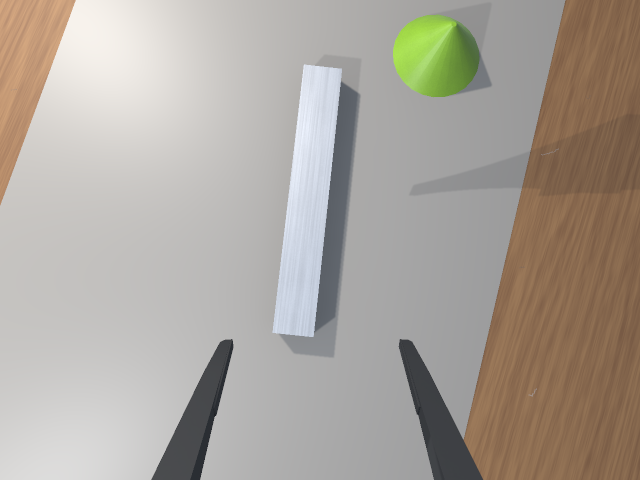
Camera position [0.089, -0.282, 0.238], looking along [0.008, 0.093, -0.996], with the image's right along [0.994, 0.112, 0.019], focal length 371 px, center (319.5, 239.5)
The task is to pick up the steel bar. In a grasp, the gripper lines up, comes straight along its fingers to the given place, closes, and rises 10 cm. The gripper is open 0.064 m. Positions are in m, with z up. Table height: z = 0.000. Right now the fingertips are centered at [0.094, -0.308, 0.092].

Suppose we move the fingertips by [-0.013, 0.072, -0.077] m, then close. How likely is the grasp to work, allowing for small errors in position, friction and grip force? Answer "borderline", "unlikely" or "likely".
unlikely
